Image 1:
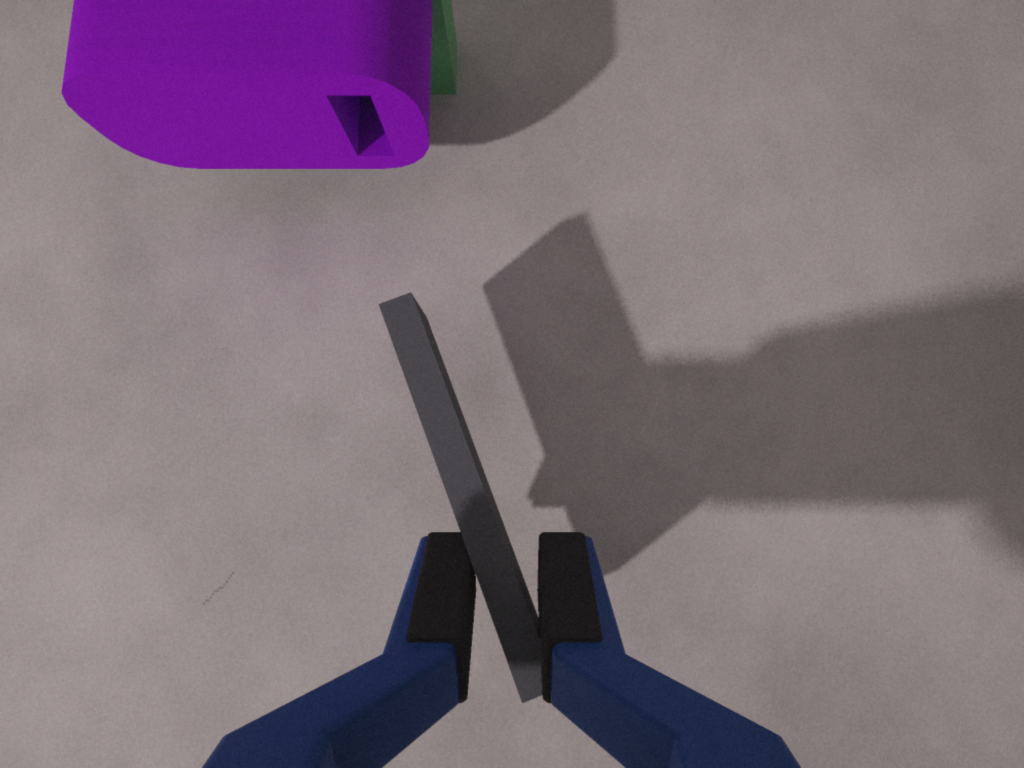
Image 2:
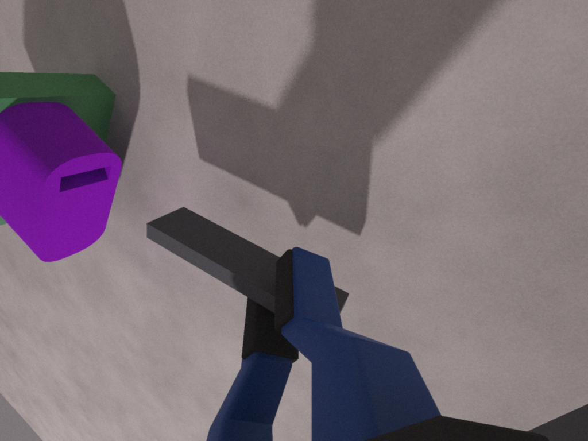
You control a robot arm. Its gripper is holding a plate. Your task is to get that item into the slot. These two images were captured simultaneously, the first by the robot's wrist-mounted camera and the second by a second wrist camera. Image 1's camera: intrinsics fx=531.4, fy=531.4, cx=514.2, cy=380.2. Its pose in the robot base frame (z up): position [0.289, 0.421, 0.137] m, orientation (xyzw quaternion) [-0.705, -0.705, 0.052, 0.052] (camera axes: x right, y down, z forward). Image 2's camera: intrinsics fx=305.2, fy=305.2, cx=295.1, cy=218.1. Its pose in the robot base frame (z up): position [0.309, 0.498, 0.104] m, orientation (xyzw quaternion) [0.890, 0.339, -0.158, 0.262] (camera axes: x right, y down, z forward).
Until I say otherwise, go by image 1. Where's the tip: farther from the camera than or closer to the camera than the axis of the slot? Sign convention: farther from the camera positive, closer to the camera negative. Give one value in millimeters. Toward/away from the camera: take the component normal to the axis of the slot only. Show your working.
Image 1: tip at [404, 310], slot at [363, 128]
Image 2: tip at [165, 221], slot at [86, 178]
Let g be the gap along the axis, d the offset away from image 1's camera, and s the offset to the right in image 1
s ≈ 9.9 mm
In image 1 it looks 34.1 mm out along the axis: 0.84 g + 0.54 d - 0.02 s = 34.1
In image 2 it looks 10.4 mm across the axis (right is positive): 0.68 d + 0.74 s = 10.4
Solving: g = 37.9 mm, d = 4.5 mm
=> 4.5
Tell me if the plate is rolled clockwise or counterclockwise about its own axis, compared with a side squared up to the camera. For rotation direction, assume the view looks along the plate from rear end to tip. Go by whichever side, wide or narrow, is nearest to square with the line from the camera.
counterclockwise
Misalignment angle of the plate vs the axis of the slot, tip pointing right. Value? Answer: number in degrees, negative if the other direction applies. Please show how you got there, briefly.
Tip at [404, 310]
50 mm back along its center line: [486, 534]
If it were straight, that would be at [396, 552]
The difference has a component of 86.9 px right
At about 4.97 px/mm, that's 86.9 / 4.97 = 17.5 mm
Its rear end leans asin(17.5 / 50) = 20° that way, so its tip points left
=> -20
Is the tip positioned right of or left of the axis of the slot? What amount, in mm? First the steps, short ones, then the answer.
Tip at [404, 310], slot at [363, 128]
Gap along the axis ≈ 37.8 mm
Pushed straight in, it lands at [409, 147]
Its miss has a component of 47.1 px right
Scale that way ≈ 4.76 px/mm
Offset = 47.1 / 4.76 = 9.9 mm
=> 9.9 mm right
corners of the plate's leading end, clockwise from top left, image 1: [378, 303], [410, 291], [426, 316], [398, 326]
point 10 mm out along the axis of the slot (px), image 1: [361, 172]
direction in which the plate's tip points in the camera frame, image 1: [-0.36, -0.93, 0.12]
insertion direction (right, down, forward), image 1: [0.00, -0.99, 0.15]
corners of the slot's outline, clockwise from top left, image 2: [60, 177], [111, 165], [108, 179], [59, 192]
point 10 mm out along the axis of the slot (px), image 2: [102, 194]
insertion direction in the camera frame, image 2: [-0.72, -0.69, 0.10]
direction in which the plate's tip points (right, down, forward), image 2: [-0.86, -0.41, 0.29]
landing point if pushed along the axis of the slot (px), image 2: [105, 160]
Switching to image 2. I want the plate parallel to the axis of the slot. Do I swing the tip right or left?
right
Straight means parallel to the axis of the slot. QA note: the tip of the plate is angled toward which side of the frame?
Left
